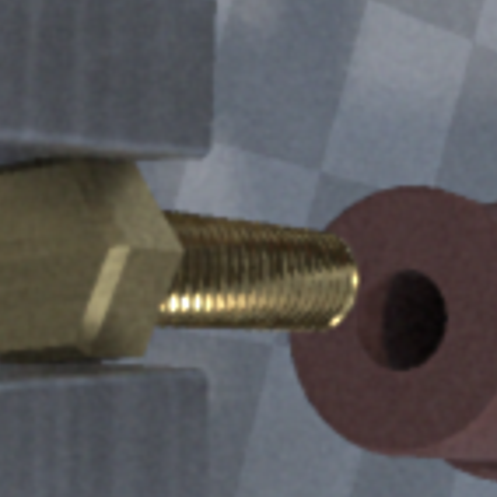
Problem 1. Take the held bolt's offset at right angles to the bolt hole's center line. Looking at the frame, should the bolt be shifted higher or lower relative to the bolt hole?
Lower
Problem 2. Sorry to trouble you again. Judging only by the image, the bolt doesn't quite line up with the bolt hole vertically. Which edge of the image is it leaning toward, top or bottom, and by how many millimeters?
Top, 1.3 mm
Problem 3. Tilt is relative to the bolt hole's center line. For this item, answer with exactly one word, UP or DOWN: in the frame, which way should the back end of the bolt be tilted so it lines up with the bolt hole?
UP
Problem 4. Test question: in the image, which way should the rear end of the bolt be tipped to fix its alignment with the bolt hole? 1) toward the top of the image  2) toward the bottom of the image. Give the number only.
1
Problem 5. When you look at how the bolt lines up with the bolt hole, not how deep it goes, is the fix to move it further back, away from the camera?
No
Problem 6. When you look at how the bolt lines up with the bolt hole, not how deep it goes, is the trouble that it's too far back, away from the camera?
Yes
